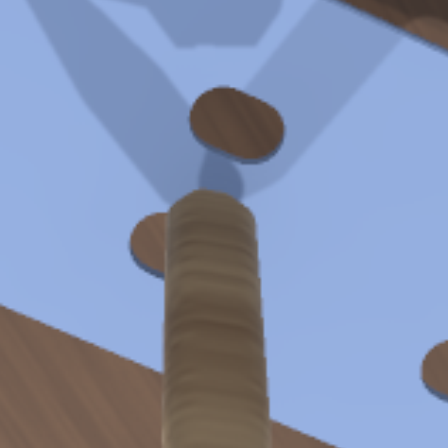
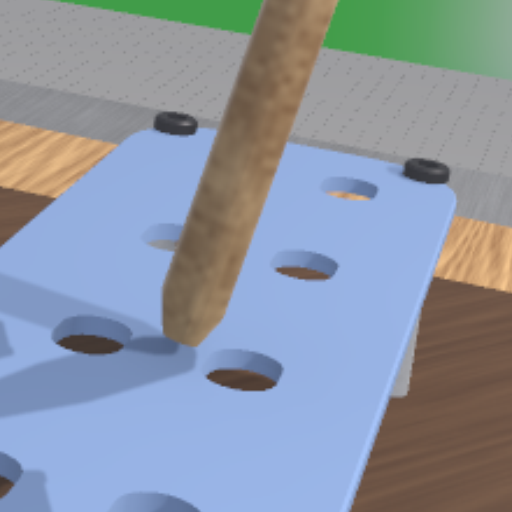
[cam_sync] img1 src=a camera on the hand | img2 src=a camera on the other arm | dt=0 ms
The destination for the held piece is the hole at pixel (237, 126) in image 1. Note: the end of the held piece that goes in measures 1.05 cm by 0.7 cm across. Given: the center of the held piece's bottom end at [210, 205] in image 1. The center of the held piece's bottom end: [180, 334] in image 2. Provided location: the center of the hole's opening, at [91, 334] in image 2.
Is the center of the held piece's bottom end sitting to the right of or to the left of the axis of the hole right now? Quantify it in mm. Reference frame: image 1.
left, 3.1 mm
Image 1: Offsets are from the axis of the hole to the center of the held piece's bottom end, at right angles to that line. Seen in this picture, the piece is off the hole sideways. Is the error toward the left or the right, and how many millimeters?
Toward the left, 3.1 mm
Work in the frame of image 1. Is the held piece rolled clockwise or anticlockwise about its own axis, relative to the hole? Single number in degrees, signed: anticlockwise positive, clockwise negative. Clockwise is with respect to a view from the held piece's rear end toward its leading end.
12.6
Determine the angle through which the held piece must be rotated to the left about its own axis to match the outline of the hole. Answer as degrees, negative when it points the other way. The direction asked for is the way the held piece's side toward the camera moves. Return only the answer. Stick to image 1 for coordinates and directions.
-12.6
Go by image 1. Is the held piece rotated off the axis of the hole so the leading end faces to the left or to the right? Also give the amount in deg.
left, 1.1°
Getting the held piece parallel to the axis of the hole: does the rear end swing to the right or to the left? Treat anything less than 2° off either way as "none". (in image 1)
none
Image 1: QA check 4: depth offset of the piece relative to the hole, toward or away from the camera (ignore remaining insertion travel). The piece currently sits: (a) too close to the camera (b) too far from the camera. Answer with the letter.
b
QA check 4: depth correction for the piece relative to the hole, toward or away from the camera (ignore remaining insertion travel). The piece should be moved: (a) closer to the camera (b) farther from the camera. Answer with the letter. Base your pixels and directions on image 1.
a
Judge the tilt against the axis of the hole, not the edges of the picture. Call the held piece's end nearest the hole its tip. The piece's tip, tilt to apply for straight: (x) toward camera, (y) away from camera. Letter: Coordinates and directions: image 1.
y
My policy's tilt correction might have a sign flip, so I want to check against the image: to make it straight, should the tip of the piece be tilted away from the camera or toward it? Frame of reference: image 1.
The tip should be tilted away from the camera.
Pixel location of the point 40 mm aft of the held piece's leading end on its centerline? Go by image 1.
[216, 421]
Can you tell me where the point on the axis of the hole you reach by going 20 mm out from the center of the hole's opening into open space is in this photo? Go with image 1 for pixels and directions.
[238, 178]
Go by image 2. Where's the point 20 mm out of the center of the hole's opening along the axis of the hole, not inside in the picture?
[113, 161]
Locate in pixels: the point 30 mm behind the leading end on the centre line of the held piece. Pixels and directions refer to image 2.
[272, 78]
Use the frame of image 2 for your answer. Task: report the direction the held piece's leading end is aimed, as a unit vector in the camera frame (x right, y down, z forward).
[-0.30, 0.94, 0.17]
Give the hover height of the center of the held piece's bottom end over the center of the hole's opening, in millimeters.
1.9 mm
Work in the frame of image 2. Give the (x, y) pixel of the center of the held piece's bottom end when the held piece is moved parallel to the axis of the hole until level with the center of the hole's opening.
[178, 351]
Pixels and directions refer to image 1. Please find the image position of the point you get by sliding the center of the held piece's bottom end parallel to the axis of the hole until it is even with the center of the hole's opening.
[210, 200]
